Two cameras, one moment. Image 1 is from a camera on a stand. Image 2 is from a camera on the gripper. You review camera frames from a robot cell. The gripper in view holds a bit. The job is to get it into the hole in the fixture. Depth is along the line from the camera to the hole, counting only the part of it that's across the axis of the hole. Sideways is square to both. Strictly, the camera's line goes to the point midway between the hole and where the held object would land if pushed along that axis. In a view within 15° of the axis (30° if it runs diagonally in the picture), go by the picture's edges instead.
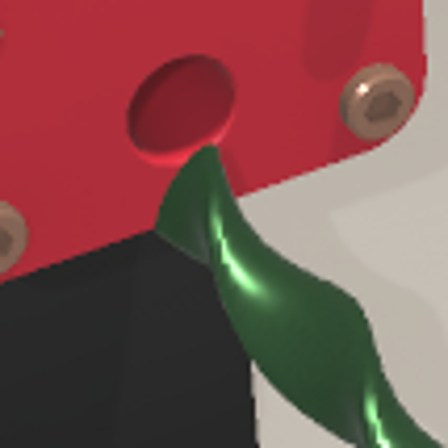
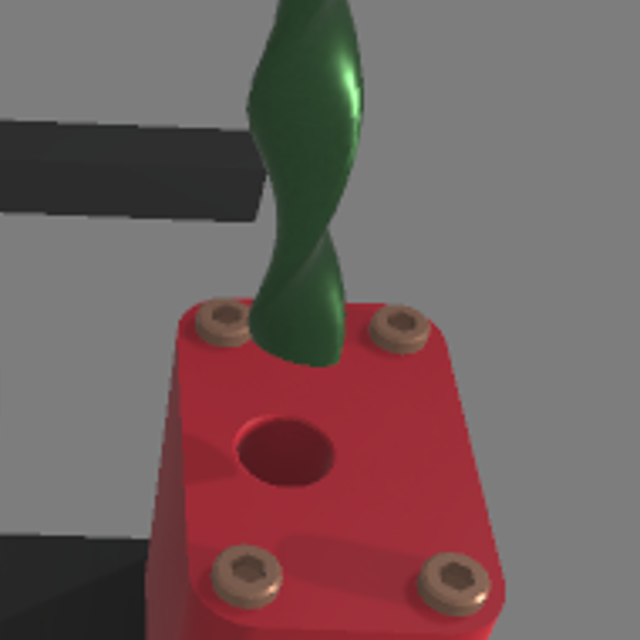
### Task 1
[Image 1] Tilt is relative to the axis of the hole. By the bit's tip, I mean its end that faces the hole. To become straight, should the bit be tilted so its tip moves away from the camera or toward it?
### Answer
It should be tilted so its tip moves away from the camera.
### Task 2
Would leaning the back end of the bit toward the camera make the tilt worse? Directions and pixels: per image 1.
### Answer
No
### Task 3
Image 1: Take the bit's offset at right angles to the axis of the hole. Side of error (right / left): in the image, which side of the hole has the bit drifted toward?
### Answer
Left
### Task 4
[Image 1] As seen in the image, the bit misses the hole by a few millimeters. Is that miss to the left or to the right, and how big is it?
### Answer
To the left, 4.2 mm
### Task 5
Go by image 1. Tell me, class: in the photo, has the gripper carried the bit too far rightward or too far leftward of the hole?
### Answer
It has carried it too far leftward.
